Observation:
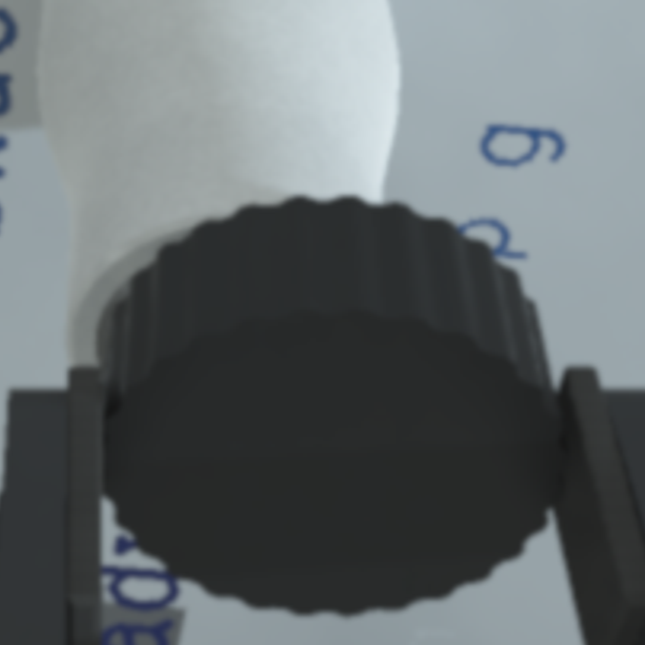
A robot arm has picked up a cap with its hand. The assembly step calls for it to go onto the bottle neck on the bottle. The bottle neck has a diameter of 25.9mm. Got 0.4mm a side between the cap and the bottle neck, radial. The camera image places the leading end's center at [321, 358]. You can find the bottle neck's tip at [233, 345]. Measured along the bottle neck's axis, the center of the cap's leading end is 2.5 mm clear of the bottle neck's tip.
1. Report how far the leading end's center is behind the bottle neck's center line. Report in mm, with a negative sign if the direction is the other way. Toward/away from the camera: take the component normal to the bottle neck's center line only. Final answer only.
-0.5
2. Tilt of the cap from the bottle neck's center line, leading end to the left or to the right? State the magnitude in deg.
right, 3 degrees
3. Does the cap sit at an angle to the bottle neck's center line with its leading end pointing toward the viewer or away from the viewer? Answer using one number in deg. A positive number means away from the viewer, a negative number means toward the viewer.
-1
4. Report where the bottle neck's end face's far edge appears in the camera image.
[246, 454]
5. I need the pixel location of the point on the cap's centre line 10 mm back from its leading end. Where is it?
[328, 463]
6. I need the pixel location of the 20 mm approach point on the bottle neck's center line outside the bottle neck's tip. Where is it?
[247, 560]
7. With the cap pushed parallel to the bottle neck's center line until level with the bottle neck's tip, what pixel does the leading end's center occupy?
[318, 334]
